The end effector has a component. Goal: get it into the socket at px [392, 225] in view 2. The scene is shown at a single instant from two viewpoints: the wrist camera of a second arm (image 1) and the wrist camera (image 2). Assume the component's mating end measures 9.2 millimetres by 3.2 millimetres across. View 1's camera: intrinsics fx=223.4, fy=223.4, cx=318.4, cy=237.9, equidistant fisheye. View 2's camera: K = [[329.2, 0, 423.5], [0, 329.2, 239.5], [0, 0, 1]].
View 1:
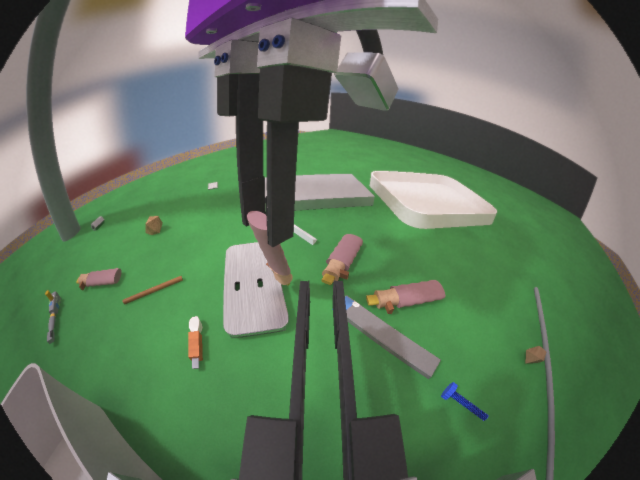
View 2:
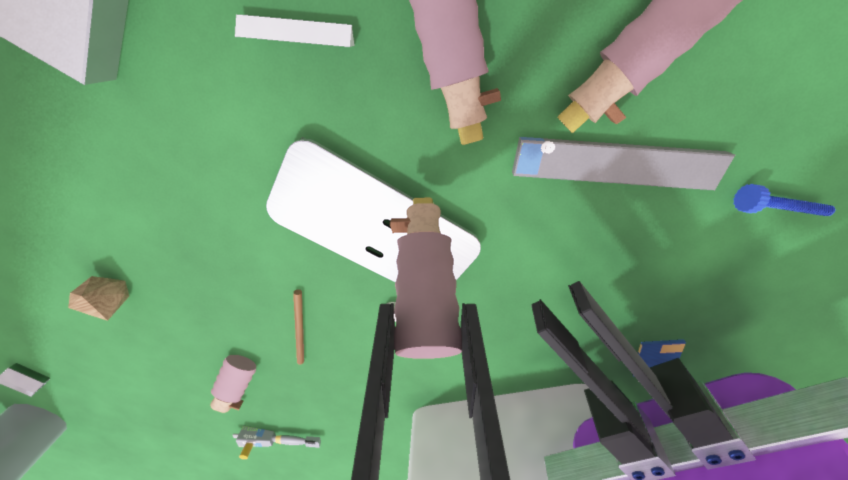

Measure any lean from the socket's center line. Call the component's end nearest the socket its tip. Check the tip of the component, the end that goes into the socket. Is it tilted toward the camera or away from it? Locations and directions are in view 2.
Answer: Toward the camera
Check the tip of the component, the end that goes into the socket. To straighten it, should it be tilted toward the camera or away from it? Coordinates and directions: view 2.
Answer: Away from it
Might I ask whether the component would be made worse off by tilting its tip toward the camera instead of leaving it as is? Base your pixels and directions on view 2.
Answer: Yes
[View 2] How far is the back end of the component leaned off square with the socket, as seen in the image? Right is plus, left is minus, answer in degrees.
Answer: 7.5°
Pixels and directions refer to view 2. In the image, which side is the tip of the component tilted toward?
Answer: Left
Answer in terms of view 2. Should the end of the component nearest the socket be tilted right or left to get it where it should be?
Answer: right
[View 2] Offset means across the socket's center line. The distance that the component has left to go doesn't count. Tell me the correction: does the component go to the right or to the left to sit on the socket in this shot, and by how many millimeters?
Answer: To the left, 11.4 millimeters
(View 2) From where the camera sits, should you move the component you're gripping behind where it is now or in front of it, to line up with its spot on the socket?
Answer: Behind
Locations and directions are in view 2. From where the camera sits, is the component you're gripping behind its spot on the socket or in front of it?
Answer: In front
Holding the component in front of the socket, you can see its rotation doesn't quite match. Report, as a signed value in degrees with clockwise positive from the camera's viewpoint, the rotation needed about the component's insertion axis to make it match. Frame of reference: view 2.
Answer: +31.9 degrees
